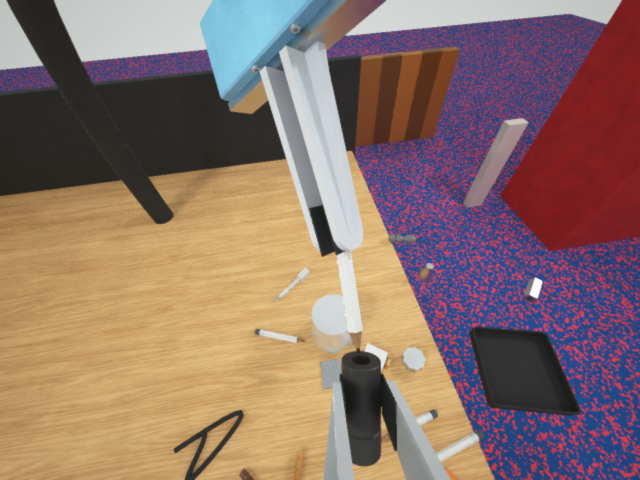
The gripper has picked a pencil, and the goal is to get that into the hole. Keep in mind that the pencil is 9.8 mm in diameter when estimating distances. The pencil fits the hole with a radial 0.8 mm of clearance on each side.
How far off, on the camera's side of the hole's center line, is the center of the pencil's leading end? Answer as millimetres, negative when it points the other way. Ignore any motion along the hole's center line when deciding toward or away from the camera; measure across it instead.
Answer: -2.1
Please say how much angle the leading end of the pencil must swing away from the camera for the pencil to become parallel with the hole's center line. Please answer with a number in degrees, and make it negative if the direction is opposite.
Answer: +2
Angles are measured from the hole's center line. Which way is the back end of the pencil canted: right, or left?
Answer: It's canted left.
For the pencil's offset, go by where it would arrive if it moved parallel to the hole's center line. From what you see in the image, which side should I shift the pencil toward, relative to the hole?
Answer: The right
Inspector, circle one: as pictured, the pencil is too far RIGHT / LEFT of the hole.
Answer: Left
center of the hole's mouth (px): (361,359)
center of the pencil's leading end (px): (358,353)
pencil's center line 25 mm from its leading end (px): (352,312)
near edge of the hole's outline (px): (361,364)
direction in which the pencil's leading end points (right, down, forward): [0.15, 0.99, 0.01]
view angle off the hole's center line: 63°
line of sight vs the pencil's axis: 66°
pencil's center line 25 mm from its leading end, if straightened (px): (358,312)
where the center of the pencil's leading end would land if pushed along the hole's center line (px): (358,357)
